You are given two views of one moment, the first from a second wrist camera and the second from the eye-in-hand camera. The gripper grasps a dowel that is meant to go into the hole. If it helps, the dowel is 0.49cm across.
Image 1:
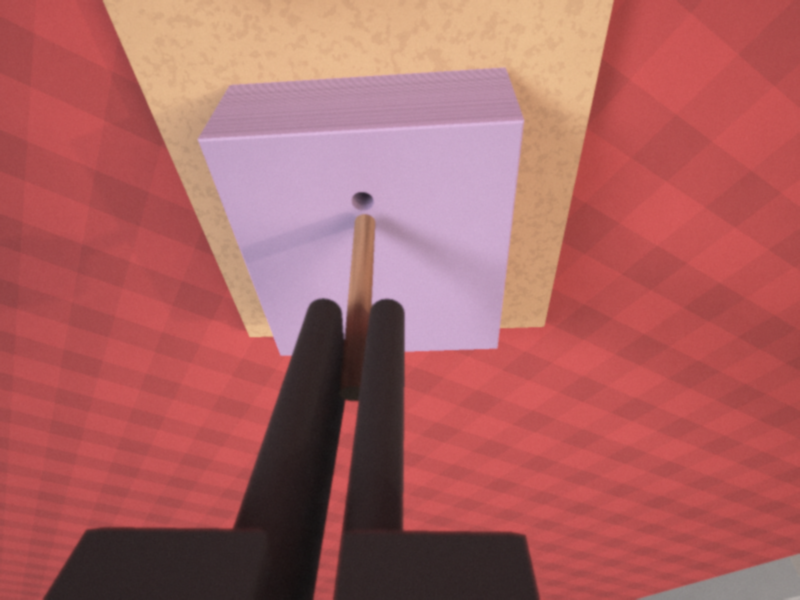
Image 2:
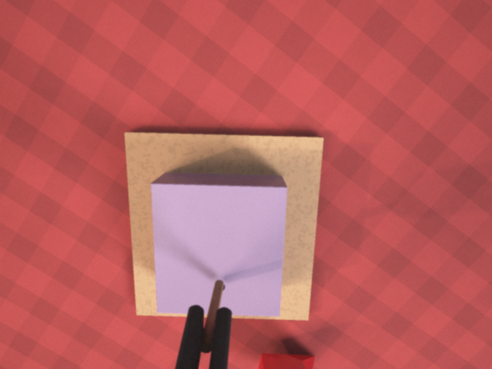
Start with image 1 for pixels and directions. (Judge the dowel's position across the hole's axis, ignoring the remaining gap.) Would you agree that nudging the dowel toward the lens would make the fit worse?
No
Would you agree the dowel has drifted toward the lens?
No
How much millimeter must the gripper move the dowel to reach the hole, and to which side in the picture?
1.1 mm to the left
